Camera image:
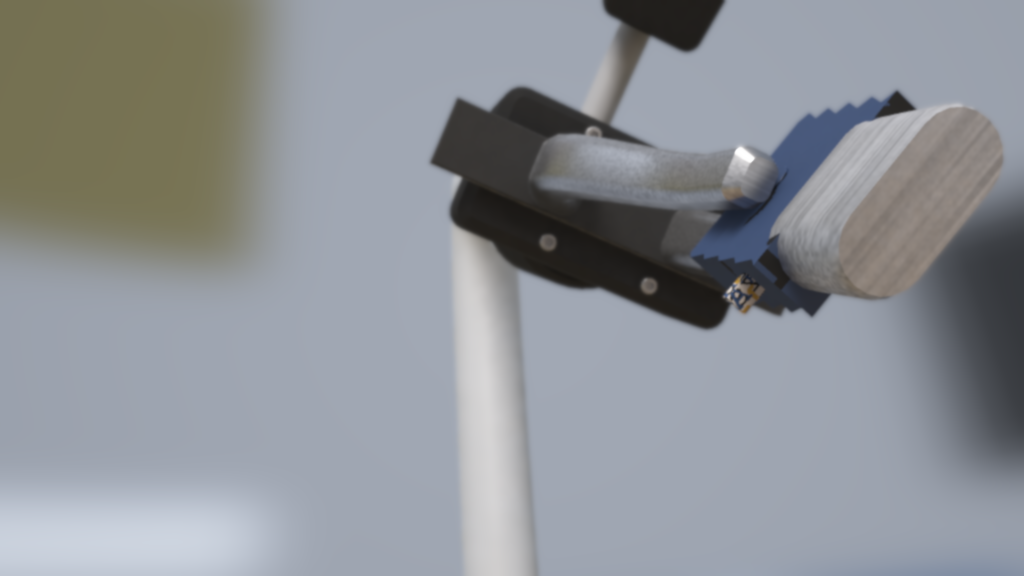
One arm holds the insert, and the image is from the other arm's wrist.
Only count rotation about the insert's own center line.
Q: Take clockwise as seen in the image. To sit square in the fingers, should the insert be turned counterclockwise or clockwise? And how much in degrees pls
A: 16.9 degrees counterclockwise
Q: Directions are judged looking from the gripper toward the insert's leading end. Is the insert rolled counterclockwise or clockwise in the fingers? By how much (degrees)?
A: 16.9 degrees counterclockwise
